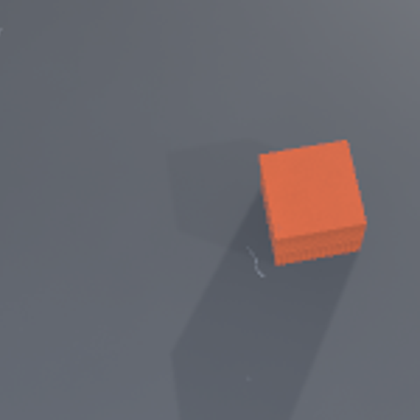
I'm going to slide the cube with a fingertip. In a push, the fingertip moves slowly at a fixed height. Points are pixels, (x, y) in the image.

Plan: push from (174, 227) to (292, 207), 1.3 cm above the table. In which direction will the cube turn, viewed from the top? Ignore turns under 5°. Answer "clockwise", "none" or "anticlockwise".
none
